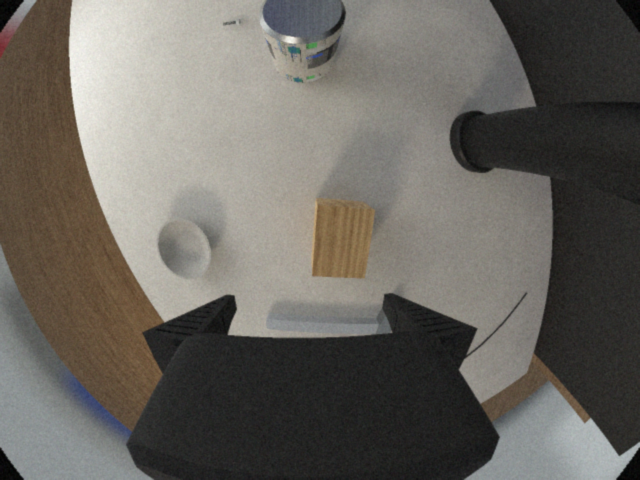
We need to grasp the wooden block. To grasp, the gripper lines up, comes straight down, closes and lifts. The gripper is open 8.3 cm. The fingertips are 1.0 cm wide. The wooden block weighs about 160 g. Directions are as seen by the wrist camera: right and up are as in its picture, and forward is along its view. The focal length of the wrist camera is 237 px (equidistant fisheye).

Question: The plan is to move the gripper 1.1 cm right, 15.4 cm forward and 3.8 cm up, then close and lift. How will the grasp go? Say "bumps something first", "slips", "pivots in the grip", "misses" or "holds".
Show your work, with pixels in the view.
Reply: Open fingertips: (289, 237) and (359, 237)
Their height above the table: 2.5 cm
Way in: a finger hits the wooden block at (365, 250).
Answer: bumps something first
